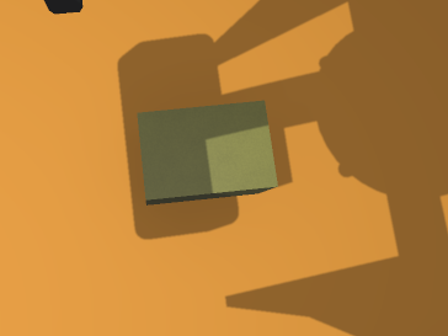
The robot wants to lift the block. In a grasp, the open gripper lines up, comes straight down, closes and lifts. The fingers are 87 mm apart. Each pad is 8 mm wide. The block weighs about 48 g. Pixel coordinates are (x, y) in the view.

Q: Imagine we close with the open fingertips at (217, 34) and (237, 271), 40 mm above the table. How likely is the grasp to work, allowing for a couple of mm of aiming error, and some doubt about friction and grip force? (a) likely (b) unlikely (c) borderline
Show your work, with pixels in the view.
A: Way in: clear.
Between the pads: nothing. They close 8 mm short of it.
Answer: b
